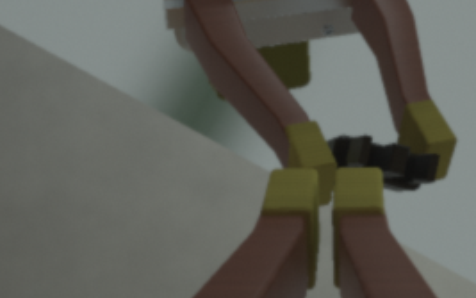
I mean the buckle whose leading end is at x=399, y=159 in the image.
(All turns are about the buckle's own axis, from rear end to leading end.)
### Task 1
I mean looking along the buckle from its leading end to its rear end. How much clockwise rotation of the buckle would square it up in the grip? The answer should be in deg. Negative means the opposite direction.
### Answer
-25
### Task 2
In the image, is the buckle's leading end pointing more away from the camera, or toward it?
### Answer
Toward
